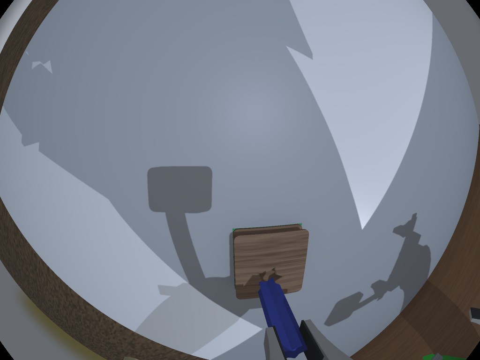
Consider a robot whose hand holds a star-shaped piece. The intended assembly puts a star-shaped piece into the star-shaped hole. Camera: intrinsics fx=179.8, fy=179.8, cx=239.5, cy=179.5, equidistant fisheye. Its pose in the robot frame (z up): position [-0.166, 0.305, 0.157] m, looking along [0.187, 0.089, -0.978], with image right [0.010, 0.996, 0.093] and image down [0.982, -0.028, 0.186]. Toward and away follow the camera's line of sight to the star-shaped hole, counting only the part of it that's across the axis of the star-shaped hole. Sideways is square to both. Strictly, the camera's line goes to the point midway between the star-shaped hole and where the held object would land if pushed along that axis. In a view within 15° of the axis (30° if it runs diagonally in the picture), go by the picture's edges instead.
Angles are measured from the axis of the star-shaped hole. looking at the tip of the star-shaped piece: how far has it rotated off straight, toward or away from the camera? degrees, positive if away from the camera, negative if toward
-3.8°

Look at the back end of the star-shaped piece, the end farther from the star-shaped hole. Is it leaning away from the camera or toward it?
Away

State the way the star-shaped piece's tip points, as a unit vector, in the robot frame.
[0.04, -0.01, -1.00]

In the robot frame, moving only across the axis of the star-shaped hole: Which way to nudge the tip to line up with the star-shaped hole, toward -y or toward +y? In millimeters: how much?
+y, 5 mm

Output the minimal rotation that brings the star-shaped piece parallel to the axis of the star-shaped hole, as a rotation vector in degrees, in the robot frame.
[1, -4, 0]

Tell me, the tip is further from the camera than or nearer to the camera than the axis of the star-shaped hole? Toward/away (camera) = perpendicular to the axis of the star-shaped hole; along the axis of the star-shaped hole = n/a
Nearer

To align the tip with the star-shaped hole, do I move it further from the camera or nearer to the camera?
Further

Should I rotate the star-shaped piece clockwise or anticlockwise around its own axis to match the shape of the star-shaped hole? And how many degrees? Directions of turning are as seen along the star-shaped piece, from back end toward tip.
Anticlockwise, 1.1°

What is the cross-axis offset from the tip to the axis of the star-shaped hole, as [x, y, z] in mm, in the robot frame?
[3.5, 4.8, 0.4]
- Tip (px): [267, 285]
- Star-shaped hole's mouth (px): [269, 279]
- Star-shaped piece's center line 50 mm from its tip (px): [286, 336]
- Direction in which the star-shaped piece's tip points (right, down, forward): [-0.10, -0.15, 0.98]
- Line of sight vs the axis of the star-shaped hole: 39.3°
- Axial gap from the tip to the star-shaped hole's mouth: 14 mm
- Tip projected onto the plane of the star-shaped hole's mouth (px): [264, 276]
